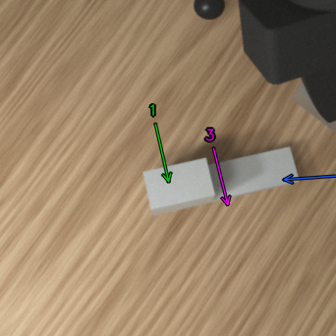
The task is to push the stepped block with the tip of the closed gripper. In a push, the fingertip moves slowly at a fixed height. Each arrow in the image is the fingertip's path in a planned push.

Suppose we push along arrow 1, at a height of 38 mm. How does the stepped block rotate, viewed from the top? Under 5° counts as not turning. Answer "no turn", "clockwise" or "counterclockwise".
counterclockwise
